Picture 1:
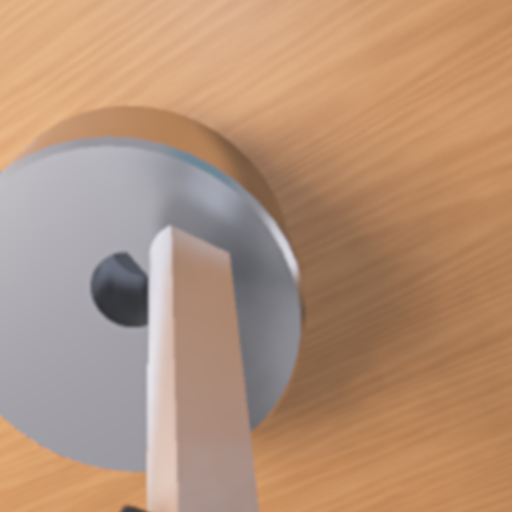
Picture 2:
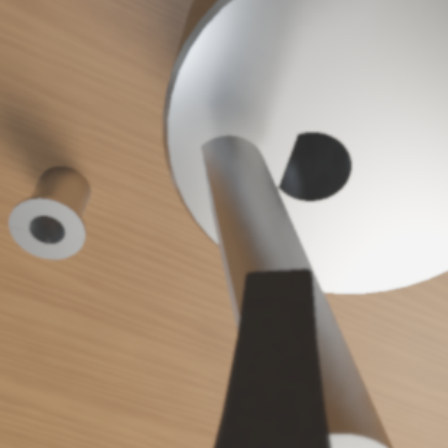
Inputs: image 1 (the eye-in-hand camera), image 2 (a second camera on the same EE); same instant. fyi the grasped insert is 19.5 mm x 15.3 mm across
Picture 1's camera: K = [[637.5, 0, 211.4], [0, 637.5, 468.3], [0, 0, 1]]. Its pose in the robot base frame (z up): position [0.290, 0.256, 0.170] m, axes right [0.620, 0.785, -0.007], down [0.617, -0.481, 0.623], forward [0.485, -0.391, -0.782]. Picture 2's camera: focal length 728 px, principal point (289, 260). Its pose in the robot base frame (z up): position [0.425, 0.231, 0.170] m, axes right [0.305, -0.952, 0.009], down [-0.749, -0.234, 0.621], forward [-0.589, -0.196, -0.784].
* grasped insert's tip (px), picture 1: (189, 257)
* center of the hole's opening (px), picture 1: (130, 291)
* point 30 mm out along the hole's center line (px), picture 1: (116, 342)
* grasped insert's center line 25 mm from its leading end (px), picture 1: (193, 325)
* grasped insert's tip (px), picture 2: (228, 173)
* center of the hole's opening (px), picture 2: (311, 168)
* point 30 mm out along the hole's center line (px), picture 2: (315, 234)
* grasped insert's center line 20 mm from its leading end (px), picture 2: (237, 204)
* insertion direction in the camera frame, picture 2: [-0.01, -0.62, 0.78]
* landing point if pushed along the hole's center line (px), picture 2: (230, 147)
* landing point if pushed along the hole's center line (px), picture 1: (191, 239)
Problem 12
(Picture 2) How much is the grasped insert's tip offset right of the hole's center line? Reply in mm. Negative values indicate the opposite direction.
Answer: -21.3
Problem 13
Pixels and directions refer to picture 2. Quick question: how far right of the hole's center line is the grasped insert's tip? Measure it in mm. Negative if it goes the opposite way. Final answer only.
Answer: -21.3
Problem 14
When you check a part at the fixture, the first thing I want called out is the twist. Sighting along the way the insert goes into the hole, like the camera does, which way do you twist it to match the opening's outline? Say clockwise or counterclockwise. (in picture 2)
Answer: clockwise
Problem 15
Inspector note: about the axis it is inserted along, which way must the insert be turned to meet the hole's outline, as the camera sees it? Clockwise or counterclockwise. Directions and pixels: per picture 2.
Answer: clockwise
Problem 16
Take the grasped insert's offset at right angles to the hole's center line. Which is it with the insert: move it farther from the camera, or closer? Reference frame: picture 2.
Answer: Move it farther from the camera, 5.6 mm.
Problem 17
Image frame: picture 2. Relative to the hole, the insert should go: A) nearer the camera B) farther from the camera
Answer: B
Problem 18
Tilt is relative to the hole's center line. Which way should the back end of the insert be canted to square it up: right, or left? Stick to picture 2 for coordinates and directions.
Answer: It should be canted left.
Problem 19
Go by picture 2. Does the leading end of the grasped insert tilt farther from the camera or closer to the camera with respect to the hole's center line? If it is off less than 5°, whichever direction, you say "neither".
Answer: farther
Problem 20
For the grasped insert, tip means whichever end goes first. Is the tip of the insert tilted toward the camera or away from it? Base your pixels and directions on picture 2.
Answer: away
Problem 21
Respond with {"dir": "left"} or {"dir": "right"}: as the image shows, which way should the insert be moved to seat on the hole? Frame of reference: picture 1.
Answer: {"dir": "left"}
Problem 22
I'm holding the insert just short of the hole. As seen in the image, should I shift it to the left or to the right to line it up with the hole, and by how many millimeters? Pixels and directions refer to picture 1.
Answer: To the left, 13.4 mm
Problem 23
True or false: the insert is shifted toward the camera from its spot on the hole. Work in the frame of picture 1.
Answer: True
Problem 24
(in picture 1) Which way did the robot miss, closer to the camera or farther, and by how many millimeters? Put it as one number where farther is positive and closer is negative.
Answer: -17.6 mm
